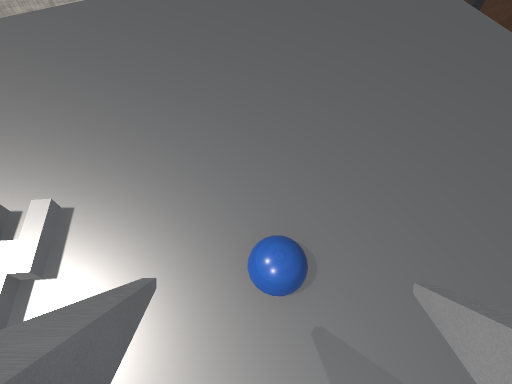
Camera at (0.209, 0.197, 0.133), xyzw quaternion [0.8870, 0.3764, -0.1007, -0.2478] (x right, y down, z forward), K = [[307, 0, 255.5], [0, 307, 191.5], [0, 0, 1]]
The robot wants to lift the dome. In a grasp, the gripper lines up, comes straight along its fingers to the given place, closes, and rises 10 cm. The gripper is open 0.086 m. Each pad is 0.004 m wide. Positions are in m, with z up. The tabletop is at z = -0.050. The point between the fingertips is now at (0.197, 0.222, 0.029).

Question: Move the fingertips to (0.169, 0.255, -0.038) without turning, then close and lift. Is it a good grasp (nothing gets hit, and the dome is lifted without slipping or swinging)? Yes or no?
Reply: No
